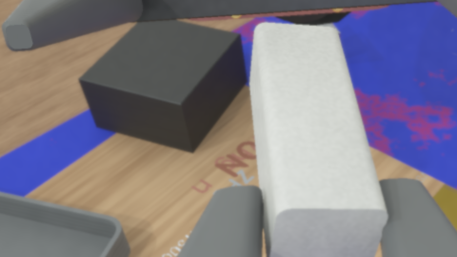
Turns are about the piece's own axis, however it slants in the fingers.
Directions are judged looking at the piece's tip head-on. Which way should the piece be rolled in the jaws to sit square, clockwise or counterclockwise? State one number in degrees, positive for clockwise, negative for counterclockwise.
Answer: +11
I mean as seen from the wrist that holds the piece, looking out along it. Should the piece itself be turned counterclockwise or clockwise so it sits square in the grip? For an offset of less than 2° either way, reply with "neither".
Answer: Counterclockwise
